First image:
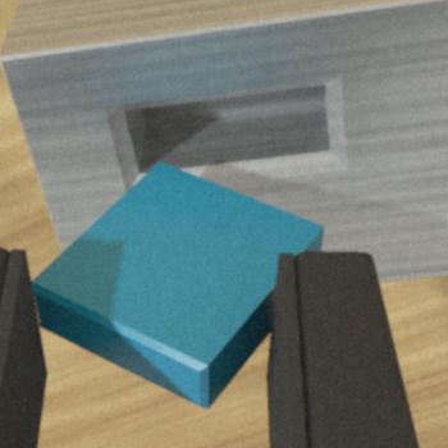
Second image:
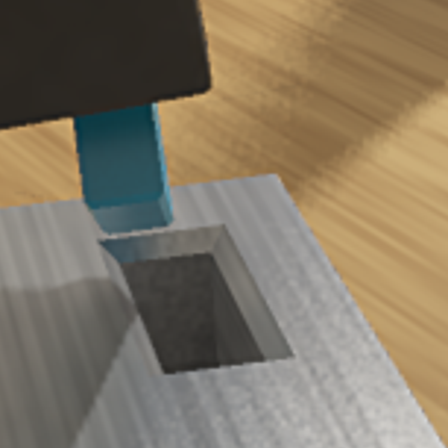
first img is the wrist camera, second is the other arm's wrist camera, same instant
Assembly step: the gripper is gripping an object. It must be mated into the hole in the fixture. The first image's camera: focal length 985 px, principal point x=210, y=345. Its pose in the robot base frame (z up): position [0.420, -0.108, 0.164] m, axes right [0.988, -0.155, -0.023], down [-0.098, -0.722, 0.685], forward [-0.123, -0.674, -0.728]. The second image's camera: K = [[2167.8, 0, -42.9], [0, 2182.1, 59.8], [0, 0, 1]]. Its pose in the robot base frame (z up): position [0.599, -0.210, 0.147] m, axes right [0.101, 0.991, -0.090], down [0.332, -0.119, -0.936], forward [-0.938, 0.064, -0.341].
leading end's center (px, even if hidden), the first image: x=241, y=212
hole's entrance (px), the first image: x=228, y=138
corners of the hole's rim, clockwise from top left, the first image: x=122, y=118, x=326, y=92, x=331, y=158, x=138, y=181
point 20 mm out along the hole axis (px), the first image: x=227, y=229
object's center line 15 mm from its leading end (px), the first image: x=176, y=282
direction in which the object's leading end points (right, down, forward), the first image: [0.54, -0.63, 0.56]
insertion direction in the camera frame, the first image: [0.02, -0.68, 0.73]
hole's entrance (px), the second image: x=189, y=295
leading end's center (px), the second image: x=132, y=218
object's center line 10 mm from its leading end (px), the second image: x=117, y=116
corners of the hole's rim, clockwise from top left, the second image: x=117, y=246, x=210, y=234, x=269, y=350, x=165, y=364
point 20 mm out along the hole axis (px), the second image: x=178, y=105
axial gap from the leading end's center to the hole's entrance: 9.4 mm
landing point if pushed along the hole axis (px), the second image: x=138, y=306
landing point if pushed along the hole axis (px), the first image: x=241, y=171
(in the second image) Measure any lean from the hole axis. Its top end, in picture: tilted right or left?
left
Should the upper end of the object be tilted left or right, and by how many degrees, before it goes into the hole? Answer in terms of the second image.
Right, 4.5 degrees
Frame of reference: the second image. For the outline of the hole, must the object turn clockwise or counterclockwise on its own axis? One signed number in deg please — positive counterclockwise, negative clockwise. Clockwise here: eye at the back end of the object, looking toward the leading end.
10.0
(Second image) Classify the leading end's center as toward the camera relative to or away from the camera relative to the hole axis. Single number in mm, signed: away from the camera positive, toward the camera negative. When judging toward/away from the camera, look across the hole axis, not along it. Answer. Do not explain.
-1.8
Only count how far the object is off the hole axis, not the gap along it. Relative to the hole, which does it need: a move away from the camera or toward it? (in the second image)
away
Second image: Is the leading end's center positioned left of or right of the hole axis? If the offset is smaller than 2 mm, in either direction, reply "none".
left
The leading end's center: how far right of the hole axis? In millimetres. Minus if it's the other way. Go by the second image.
-5.1
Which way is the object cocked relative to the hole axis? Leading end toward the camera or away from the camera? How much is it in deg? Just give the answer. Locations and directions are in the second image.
31.1 degrees toward
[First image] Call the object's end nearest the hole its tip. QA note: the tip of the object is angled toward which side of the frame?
Right
